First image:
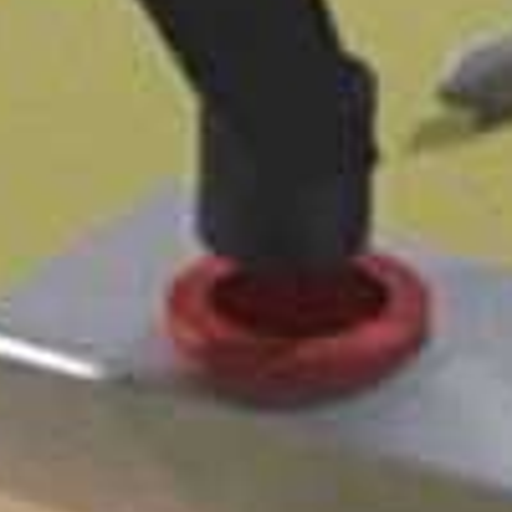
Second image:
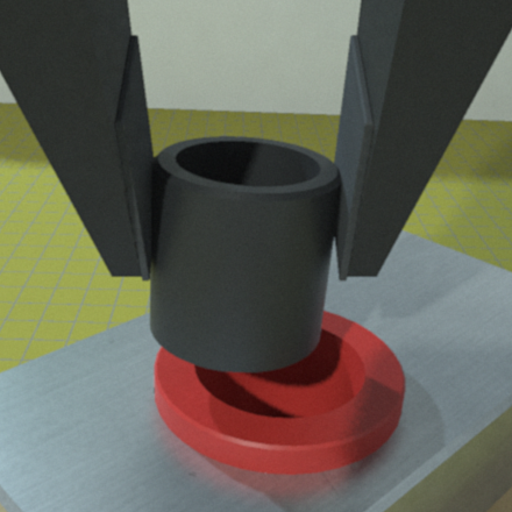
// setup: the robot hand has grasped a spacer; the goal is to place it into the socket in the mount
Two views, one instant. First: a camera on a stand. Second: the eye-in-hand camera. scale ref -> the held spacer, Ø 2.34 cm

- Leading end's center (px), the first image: [284, 231]
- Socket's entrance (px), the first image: [299, 296]
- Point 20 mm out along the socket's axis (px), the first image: [299, 160]
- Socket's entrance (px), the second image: [279, 363]
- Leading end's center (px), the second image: [235, 323]
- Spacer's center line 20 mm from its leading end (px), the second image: [246, 186]
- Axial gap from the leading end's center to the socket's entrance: 0.66 cm
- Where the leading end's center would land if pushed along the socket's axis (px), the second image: [233, 363]
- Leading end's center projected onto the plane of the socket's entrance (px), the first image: [284, 275]
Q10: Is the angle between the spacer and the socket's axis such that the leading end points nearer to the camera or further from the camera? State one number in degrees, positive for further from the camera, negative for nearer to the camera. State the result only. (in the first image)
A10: 2
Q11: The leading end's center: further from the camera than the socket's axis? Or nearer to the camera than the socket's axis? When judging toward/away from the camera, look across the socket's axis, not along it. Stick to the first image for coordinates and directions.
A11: Further
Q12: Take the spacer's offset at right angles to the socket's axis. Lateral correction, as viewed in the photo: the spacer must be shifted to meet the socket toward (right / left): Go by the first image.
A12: Right
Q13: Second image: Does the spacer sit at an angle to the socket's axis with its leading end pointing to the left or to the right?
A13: Left
